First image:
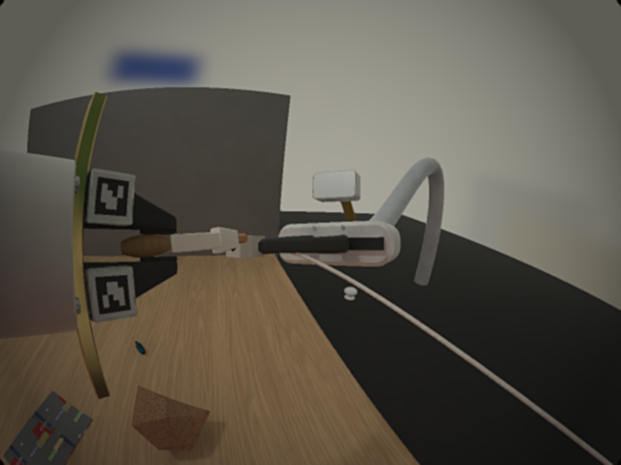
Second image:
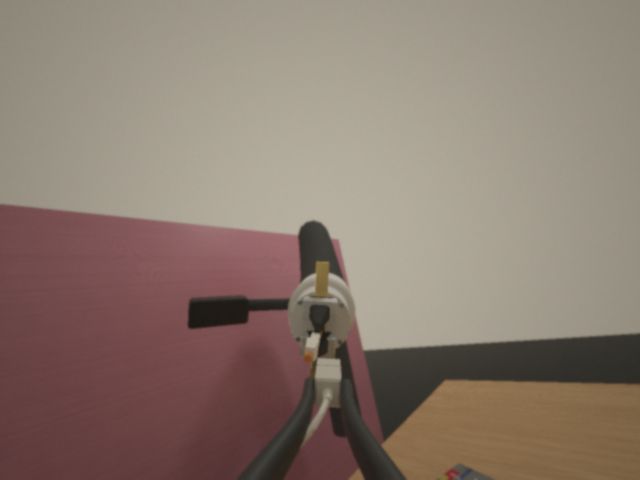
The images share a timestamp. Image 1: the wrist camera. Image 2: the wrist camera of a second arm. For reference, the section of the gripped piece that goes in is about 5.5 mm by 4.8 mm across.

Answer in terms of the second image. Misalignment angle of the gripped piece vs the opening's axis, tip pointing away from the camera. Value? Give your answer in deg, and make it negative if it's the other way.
-3

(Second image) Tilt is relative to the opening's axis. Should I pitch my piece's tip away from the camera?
Yes.

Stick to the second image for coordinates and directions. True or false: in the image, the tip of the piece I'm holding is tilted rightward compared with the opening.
False

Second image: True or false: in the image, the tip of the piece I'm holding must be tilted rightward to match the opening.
True

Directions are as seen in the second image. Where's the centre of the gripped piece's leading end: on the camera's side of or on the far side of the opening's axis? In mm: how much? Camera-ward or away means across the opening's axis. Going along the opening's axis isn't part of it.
4 mm to the camera's side

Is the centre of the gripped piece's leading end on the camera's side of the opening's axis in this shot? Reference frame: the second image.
yes
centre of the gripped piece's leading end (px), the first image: [244, 238]
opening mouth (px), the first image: [232, 246]
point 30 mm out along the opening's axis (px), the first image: [191, 247]
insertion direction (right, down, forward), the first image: [0.48, 0.03, 0.88]
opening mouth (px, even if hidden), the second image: [328, 370]
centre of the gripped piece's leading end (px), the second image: [307, 359]
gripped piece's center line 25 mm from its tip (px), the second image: [312, 346]
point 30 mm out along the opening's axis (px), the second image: [329, 350]
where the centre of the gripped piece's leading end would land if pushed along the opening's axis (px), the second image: [307, 360]
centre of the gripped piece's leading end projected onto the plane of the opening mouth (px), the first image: [247, 238]

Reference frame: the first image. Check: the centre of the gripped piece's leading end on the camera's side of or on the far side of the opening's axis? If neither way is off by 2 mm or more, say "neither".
camera's side

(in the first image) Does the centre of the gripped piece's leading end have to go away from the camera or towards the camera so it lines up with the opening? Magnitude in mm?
12 mm away

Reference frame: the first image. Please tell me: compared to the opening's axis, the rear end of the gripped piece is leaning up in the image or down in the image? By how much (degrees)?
4° down

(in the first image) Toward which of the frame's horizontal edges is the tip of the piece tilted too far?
Toward the top edge
